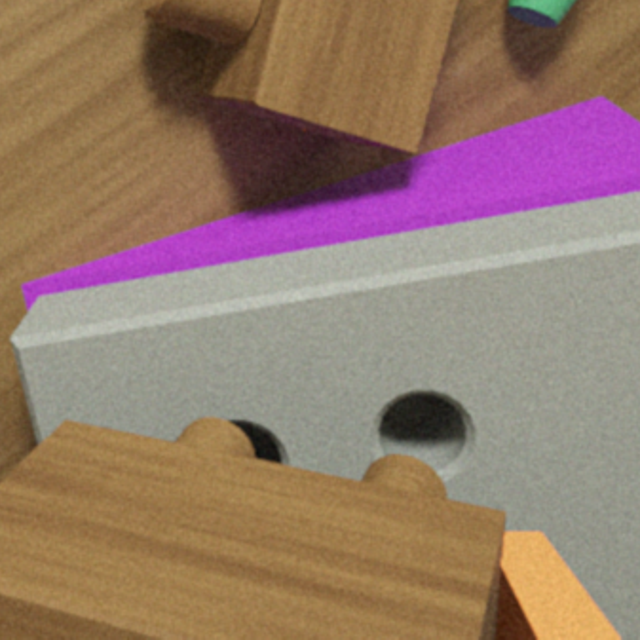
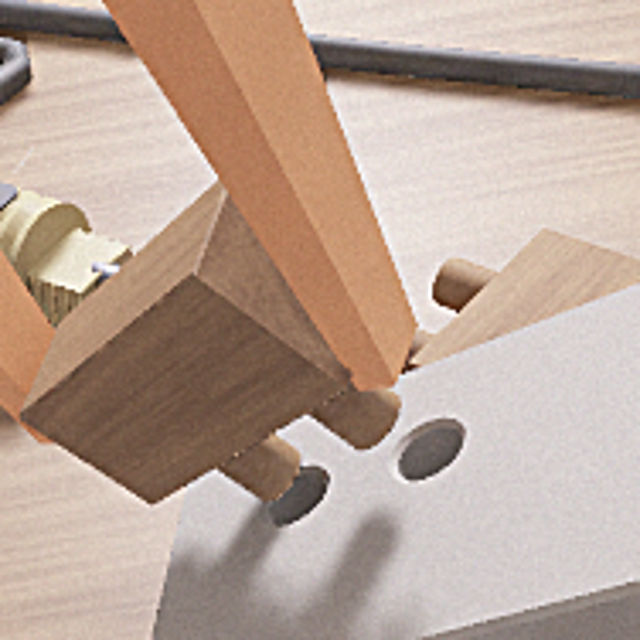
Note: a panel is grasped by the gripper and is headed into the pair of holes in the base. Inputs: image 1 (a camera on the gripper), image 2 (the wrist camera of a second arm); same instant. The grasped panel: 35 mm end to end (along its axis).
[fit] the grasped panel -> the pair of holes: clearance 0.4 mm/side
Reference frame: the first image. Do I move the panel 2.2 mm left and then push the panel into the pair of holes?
Not yet. That move goes the wrong way. Swing the panel's back end 18° right and 3° closer to the camera, pivoting on its leading end. Twist it 12° counterclockwise, as seen from its back end. Move the panel 2.2 mm right. Then slide it straight in.
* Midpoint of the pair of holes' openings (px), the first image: (330, 452)
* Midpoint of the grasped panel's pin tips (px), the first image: (309, 469)
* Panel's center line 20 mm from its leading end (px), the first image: (239, 598)
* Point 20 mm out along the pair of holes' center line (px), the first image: (336, 567)
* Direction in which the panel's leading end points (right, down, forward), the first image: [0.35, -0.27, 0.90]
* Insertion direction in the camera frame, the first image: [0.05, -0.22, 0.97]
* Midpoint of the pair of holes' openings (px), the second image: (358, 473)
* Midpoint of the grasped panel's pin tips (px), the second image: (329, 452)
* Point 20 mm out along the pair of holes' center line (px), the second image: (280, 366)
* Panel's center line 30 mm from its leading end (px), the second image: (147, 322)
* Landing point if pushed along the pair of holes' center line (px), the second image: (345, 473)
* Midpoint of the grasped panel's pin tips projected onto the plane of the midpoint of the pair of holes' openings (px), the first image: (309, 448)
